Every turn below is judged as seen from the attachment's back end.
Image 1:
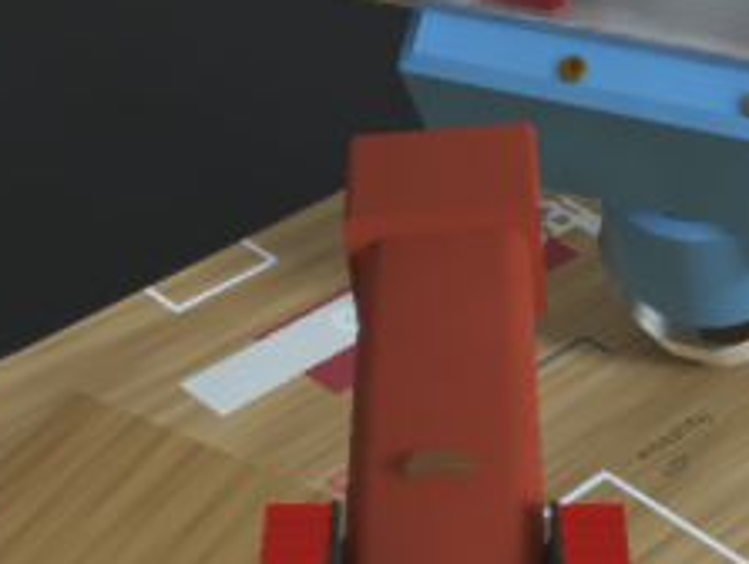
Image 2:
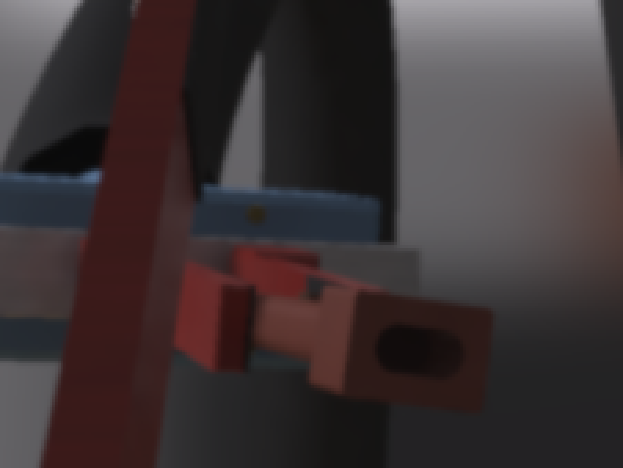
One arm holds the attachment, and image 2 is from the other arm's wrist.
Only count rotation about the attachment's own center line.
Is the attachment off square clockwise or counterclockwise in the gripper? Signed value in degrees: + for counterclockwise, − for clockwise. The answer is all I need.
5
